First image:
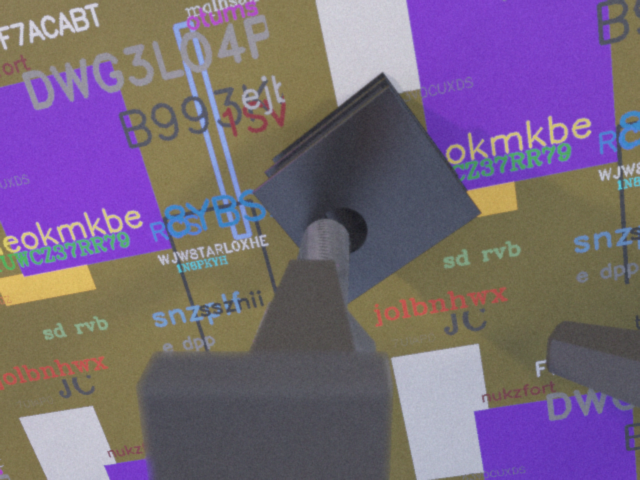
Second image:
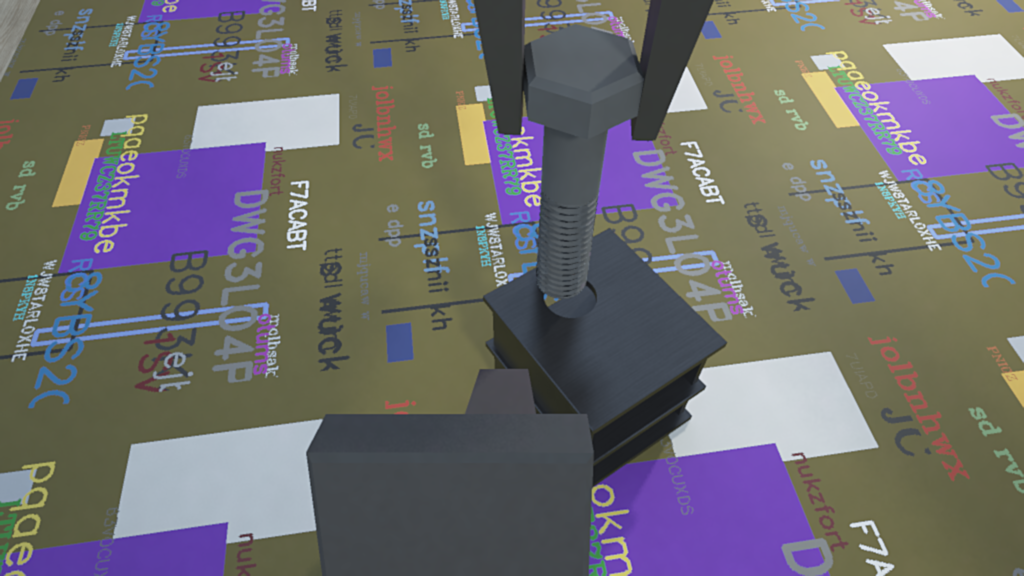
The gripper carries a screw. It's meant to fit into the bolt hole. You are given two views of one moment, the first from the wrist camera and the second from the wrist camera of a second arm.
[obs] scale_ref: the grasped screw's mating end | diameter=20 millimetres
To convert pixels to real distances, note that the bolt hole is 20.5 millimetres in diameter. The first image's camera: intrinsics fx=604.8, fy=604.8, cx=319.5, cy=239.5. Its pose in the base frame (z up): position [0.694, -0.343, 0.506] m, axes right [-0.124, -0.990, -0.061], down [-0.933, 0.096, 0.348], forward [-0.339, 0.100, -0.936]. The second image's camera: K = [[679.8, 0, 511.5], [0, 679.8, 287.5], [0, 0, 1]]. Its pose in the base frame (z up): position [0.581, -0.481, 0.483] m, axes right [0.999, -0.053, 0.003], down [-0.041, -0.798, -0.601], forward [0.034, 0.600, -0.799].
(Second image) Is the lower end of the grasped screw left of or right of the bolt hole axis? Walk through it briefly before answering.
Tip at (560, 279), bolt hole at (570, 296)
Gap along the axis ≈ 1.3 mm
Pushed straight in, it lands at (560, 281)
Its miss has a component of 11.2 px left
Scale that way ≈ 2.59 px/mm
Offset = 11.2 / 2.59 = 4.3 mm
Final answer: left
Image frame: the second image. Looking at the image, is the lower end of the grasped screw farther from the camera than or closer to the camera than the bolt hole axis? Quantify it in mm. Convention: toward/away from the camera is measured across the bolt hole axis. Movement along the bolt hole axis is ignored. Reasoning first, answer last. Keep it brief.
The second image: tip at (560, 279), bolt hole at (570, 296)
The first image: tip at (326, 240), bolt hole at (342, 231)
Let g be the gap along the axis, d the offset away from the second image's camera, and s the offset to the right in the second image
s ≈ -4.3 mm
In the second image it looks 5.8 mm out along the axis: 0.6 g + 0.8 d + 0.01 s = 5.8
In the first image it looks -6.4 mm across the axis (right is positive): -1.0 d = -6.4
Solving: g = 1.2 mm, d = 6.4 mm
Final answer: farther, 6.4 mm
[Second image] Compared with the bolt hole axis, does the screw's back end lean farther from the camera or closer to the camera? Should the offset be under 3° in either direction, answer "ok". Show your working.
Tip at (560, 279)
50 mm back along its center line: (570, 187)
If it were straight, that would be at (570, 187)
The difference has a component of 0.0 px closer to the camera
At about 2.15 px/mm, that's 0.0 / 2.15 = 0.0 mm
Its back end leans asin(0.0 / 50) = 0° that way
Final answer: ok
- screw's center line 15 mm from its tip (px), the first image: (324, 254)
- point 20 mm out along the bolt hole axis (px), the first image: (341, 248)
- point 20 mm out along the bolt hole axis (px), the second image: (574, 263)
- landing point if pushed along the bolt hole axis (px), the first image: (326, 239)
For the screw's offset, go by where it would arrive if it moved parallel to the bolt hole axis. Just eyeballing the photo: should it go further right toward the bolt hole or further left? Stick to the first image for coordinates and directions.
It should go further right.
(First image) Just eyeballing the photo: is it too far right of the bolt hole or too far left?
It's too far left.
